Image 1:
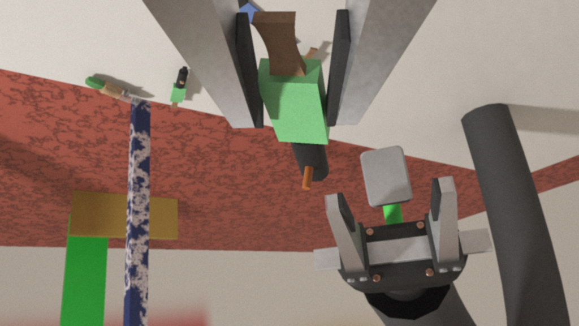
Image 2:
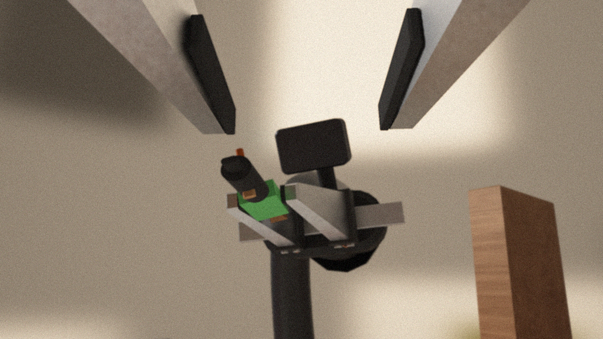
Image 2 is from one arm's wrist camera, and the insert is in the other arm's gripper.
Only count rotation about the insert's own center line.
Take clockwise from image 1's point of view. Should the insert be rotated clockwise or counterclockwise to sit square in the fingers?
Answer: counterclockwise

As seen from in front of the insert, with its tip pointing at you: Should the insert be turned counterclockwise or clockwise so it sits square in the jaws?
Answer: clockwise
